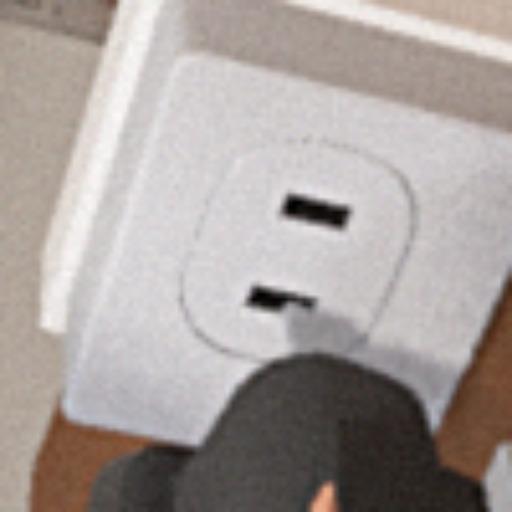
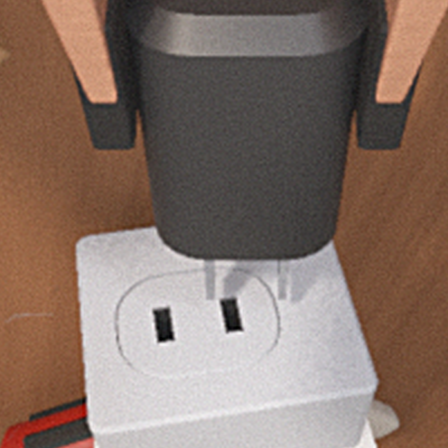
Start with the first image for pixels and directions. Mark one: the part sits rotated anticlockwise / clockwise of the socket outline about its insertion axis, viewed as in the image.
clockwise

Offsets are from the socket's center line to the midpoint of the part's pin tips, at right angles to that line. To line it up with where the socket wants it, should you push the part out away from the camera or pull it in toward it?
Pull in

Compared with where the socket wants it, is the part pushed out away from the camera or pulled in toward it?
Pushed out

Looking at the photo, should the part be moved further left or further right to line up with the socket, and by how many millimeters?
Further right, 3.7 mm
